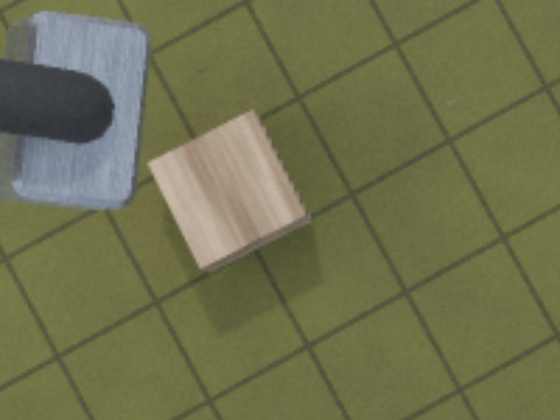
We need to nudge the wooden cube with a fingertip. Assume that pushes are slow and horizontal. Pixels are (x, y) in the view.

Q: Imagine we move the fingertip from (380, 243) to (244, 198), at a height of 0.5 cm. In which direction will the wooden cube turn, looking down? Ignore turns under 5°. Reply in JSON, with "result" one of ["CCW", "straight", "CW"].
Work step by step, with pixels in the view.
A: In the view, it goes mostly left.
The center of mass is at (231, 192). Projected to the push's height, it's at (234, 195).
The push's line passes through the center of mass.
Pushing left, through the center of mass, slides it with almost no turn.
Answer: {"result": "straight"}
